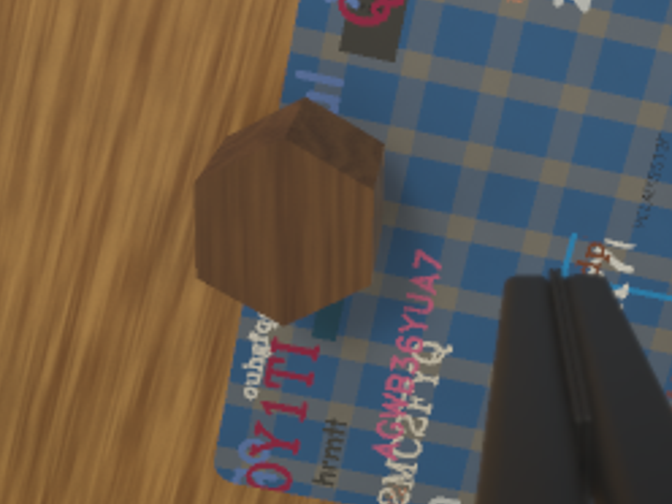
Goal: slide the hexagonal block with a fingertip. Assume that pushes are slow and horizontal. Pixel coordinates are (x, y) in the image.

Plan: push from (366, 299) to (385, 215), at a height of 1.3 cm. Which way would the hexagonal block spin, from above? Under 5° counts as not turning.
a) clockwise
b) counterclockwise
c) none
b

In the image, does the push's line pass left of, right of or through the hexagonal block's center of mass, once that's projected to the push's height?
Right of it

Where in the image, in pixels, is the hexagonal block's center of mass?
(295, 207)

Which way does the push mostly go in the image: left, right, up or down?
up
